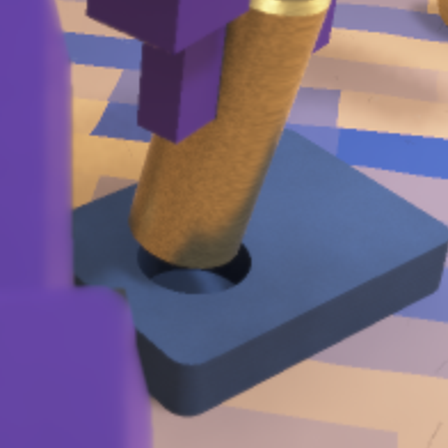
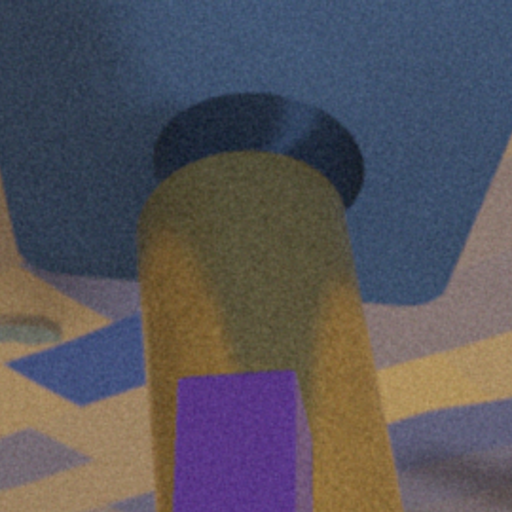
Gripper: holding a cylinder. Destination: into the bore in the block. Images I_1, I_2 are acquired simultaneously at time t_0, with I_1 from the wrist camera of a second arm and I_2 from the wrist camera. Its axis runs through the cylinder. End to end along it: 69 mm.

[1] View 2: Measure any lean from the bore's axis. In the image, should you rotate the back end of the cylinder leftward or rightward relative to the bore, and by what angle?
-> Leftward, 9°
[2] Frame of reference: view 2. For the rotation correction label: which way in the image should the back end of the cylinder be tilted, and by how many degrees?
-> Left, 9°
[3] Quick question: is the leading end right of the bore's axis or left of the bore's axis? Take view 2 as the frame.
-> left
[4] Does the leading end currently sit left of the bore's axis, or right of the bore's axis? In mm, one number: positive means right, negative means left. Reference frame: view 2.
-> -2.0
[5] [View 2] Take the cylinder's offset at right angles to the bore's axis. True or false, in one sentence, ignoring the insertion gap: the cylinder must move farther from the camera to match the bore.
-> False, it must not move farther from the camera.
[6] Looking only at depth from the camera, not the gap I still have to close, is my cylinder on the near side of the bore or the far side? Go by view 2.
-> It's on the far side.
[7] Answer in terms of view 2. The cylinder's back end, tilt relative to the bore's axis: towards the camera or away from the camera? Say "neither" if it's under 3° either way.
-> towards
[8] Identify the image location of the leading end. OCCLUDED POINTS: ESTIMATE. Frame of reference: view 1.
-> (182, 236)
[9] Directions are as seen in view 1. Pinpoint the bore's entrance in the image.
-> (194, 258)
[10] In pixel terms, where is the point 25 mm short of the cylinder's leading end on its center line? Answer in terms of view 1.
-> (210, 151)
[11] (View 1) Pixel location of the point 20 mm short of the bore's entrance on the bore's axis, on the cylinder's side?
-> (199, 189)
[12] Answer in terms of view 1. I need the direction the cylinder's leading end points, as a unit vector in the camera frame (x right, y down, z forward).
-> [-0.19, 0.75, 0.64]
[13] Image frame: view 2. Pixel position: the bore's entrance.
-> (258, 172)
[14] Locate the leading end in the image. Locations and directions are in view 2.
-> (240, 224)
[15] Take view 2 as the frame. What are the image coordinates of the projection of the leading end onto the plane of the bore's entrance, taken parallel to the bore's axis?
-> (242, 184)
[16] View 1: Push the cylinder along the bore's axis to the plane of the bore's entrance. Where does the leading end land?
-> (180, 258)
